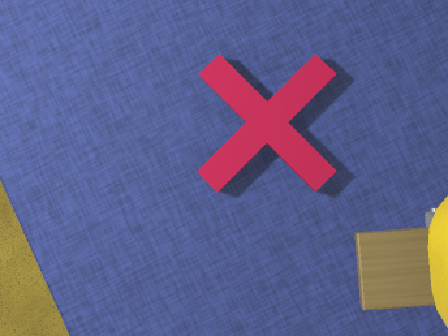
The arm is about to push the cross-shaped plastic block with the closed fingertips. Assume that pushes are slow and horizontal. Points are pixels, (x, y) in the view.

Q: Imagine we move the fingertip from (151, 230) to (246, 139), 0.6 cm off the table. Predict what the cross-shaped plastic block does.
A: It slides along with almost no turn.
